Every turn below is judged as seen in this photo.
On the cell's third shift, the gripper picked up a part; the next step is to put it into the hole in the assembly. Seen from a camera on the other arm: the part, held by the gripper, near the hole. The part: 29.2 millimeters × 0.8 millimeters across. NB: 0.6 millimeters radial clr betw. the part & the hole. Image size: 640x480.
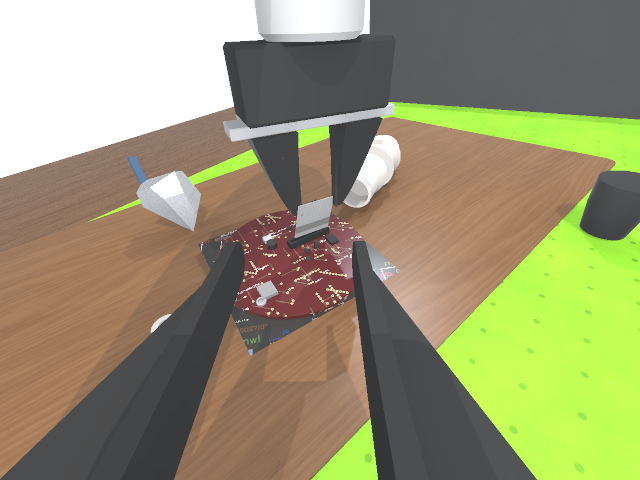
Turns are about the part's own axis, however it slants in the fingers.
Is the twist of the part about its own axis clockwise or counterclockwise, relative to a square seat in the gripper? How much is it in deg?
Counterclockwise, 9.3°
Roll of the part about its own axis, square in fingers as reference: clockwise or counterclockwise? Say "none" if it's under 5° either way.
Counterclockwise
